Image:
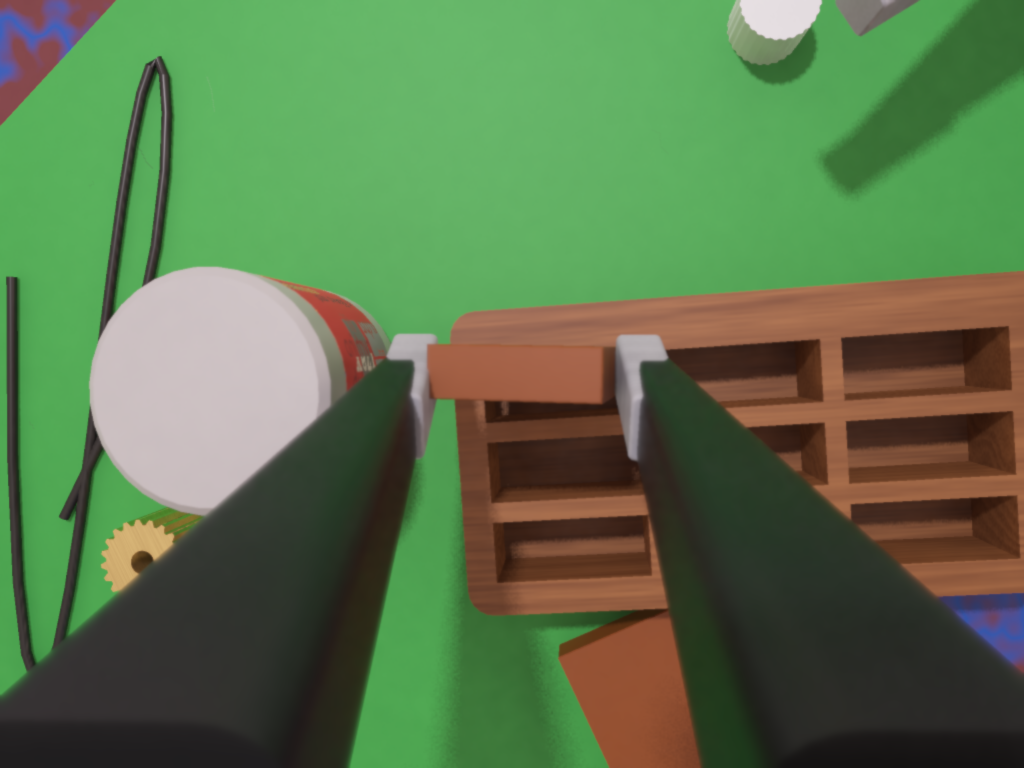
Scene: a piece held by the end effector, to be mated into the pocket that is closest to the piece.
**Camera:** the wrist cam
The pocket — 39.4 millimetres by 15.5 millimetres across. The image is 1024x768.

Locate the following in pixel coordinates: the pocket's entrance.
(561, 387)
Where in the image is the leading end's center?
(552, 367)
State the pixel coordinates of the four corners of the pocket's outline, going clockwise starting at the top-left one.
(481, 362), (637, 351), (641, 413), (485, 423)
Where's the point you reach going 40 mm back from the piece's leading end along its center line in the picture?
(520, 372)
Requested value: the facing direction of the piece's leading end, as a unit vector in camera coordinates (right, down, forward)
[0.21, -0.04, 0.98]
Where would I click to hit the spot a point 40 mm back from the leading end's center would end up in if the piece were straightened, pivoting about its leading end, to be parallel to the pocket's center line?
(545, 371)
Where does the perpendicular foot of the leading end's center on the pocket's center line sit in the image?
(560, 388)
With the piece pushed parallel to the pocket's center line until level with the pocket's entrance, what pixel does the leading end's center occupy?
(553, 367)
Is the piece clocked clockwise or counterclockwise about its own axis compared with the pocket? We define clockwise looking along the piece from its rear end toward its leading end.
clockwise
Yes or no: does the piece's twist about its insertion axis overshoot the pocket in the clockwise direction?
Yes
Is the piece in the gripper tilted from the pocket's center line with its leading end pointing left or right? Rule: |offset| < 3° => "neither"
right
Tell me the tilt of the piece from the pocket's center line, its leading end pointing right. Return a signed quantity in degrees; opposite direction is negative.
7
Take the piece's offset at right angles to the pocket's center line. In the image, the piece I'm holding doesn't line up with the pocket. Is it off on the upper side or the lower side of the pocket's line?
upper
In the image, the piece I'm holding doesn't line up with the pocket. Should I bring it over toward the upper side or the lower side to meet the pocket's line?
lower
